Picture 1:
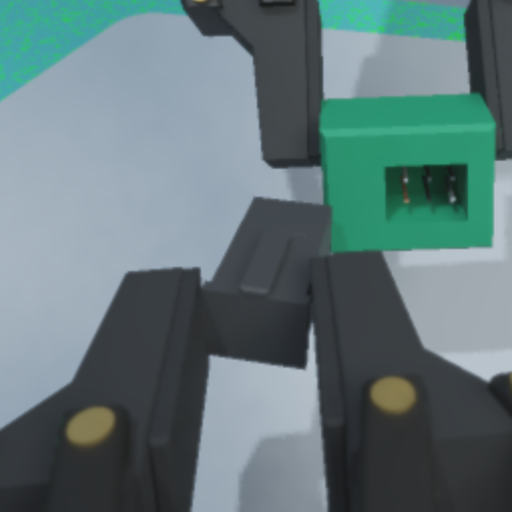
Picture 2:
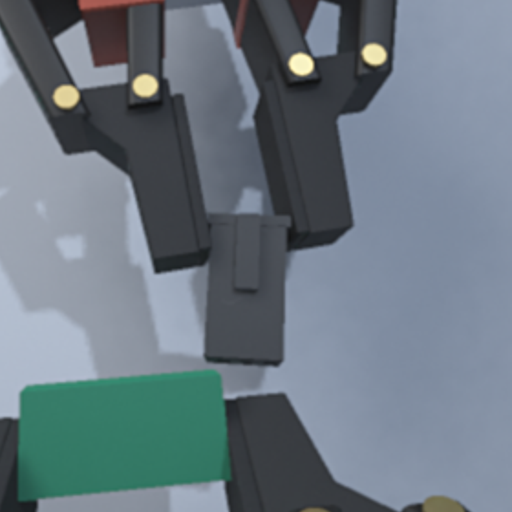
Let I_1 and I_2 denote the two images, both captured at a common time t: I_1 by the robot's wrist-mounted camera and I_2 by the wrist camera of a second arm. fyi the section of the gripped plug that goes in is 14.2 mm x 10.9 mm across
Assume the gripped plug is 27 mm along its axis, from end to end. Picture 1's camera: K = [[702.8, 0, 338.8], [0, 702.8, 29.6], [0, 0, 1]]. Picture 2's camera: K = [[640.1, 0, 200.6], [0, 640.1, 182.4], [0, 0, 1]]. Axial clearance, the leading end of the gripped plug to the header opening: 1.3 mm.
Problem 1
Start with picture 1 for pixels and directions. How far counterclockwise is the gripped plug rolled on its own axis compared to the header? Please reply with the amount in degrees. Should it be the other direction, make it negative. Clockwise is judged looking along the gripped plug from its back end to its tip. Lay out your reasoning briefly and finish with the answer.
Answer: Across its tip, its midline runs from (254, 221) to (331, 231)
Matched to the header, that would run from (254, 225) to (331, 228)
So it's rolled about 5° clockwise
=> -5
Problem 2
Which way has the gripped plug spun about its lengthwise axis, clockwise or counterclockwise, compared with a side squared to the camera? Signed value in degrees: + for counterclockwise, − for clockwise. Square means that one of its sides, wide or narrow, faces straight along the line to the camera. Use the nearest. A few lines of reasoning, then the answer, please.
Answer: Across its tip, its midline runs from (254, 221) to (331, 231)
Square to the camera, that would run from (256, 212) to (329, 241)
So it's rolled about 16° counterclockwise
=> 16
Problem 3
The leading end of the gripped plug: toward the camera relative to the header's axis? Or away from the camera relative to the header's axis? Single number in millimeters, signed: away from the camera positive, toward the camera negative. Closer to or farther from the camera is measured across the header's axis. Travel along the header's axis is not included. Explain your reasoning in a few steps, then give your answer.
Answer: Picture 1: tip at (292, 226), header at (426, 194)
Picture 2: tip at (242, 362), header at (107, 381)
Let g be the gap along the axis, d the offset away from picture 1's camera, and s the offset to the right in picture 1
s ≈ -24.3 mm
In picture 1 it looks 0.5 mm out along the axis: 0.49 g + 0.86 d + 0.17 s = 0.5
In picture 2 it looks 1.2 mm out along the axis: 1.0 g - 0.04 d = 1.2
Solving: g = 1.4 mm, d = 4.6 mm
=> 4.6
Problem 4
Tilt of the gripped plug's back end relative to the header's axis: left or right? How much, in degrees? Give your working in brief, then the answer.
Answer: Tip at (292, 226)
20 mm back along its center line: (265, 299)
If it were straight, that would be at (283, 297)
The difference has a component of 19.3 px left
At about 6.55 px/mm, that's 19.3 / 6.55 = 2.9 mm
Its back end leans asin(2.9 / 20) = 8° that way, so its tip points right
=> left, 8°
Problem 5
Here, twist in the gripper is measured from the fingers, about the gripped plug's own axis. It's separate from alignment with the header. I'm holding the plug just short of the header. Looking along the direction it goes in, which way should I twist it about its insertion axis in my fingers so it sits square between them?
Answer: Counterclockwise
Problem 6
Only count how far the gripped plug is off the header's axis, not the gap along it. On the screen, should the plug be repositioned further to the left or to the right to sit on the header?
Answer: It should be repositioned further to the right.
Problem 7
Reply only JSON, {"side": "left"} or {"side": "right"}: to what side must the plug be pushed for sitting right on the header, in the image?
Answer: {"side": "right"}
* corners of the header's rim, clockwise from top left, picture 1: (384, 166), (467, 163), (467, 221), (386, 224)
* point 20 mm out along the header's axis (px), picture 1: (441, 258)
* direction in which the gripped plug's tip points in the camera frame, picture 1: [0.15, -0.29, 0.94]
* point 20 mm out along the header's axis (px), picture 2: (103, 266)
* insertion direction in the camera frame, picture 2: [0.08, 0.94, -0.32]
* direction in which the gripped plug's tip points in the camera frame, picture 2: [-0.06, 0.93, -0.35]
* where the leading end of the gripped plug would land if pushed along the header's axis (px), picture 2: (243, 370)
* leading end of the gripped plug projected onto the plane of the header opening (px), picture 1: (293, 222)
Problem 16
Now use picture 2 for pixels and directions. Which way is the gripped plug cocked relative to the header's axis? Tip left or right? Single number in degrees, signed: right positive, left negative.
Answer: -8
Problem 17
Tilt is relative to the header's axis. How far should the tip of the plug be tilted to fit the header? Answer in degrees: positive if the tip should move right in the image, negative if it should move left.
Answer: +8°
